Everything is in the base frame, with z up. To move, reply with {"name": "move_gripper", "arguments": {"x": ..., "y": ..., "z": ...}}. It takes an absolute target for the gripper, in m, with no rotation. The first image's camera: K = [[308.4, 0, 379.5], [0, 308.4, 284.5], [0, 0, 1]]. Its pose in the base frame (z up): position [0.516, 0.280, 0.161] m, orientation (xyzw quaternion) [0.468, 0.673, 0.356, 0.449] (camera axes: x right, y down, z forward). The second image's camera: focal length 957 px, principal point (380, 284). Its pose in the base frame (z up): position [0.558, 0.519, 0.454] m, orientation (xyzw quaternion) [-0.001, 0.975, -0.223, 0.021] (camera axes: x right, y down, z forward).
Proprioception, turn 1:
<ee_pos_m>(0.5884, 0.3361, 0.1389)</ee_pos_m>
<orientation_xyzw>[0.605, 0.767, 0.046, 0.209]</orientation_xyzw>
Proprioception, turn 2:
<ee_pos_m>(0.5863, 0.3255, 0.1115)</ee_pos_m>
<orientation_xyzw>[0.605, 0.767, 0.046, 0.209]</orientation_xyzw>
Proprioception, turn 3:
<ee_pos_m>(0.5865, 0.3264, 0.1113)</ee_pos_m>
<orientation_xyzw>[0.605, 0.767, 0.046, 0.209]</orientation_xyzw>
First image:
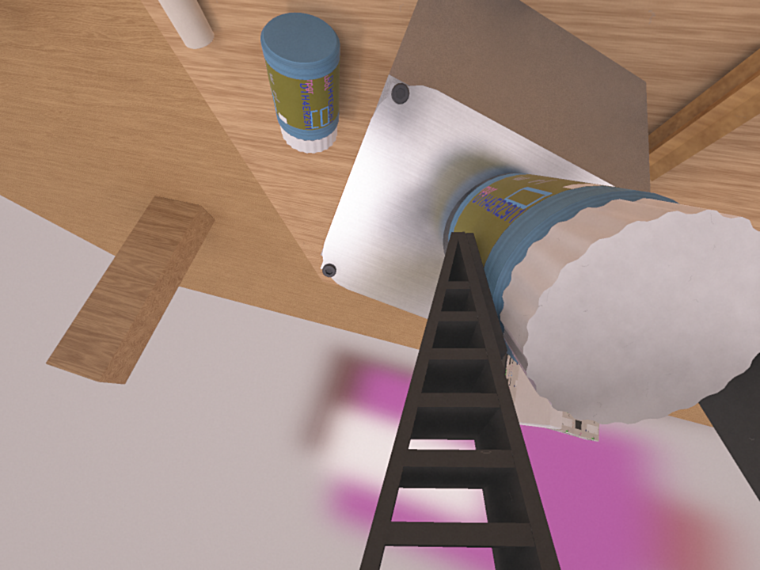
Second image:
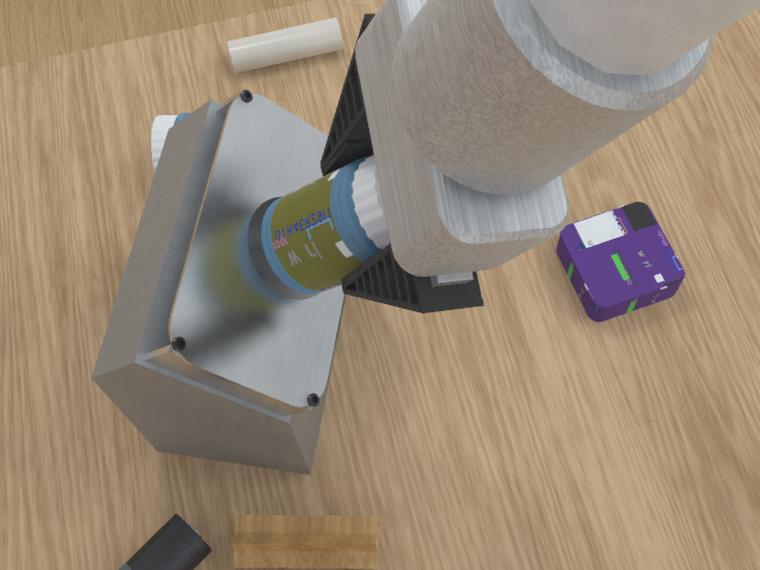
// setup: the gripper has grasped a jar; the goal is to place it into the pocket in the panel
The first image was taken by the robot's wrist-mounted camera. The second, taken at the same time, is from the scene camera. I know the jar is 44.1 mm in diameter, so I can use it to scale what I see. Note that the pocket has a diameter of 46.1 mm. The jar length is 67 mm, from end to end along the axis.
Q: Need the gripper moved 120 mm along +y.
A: {"name": "move_gripper", "arguments": {"x": 0.5865, "y": 0.4464, "z": 0.1113}}
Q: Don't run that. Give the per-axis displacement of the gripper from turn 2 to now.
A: (0.0002, 0.0009, -0.0002)
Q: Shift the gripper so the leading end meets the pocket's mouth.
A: {"name": "move_gripper", "arguments": {"x": 0.5893, "y": 0.3264, "z": 0.1100}}
